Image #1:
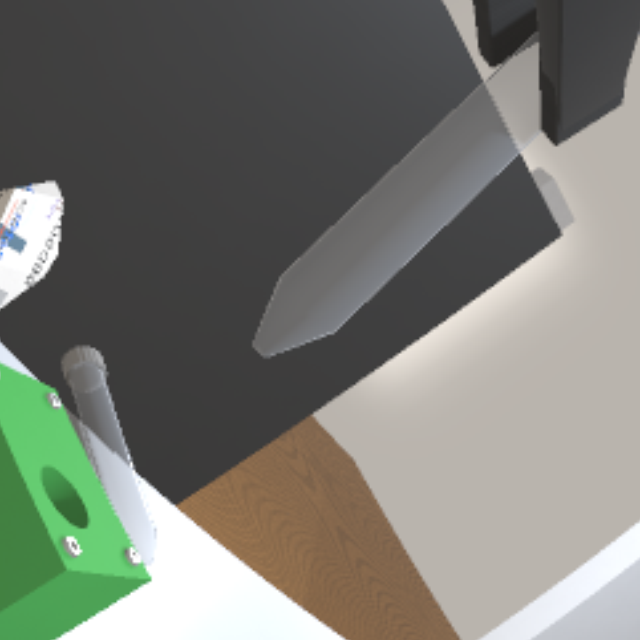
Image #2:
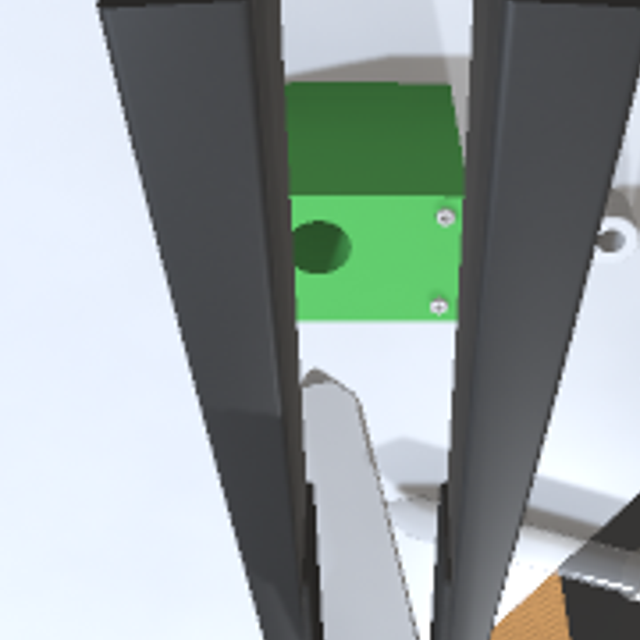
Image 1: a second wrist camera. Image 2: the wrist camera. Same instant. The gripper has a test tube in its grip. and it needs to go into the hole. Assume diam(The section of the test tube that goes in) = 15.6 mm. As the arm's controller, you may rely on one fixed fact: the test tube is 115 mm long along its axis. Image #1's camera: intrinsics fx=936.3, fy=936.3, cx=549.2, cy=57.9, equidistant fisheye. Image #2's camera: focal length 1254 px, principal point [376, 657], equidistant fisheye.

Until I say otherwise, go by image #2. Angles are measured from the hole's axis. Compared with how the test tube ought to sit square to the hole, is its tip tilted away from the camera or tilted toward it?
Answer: Away from the camera
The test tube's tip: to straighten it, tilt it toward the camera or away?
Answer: Toward, by 7.2°.
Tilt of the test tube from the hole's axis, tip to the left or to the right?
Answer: Left
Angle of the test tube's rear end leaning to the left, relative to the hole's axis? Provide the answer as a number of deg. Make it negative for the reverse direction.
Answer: -6.5
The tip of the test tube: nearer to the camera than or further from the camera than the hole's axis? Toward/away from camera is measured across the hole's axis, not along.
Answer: Nearer
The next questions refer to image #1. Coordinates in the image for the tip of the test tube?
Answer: [259, 350]
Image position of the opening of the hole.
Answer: [64, 497]
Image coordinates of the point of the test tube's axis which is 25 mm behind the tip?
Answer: [345, 267]
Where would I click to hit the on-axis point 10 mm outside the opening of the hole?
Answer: [98, 474]
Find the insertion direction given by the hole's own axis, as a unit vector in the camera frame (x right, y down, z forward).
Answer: [-0.79, 0.54, -0.28]
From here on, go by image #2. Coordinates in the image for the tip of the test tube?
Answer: [314, 376]
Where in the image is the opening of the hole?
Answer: [318, 247]
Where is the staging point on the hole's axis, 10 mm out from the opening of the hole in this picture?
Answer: [318, 271]
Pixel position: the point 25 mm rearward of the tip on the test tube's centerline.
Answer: [330, 449]
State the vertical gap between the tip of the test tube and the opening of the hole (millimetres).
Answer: 58 mm
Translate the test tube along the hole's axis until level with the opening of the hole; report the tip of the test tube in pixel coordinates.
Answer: [315, 219]
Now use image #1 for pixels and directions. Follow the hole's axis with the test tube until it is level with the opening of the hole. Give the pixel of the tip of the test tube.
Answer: [46, 494]
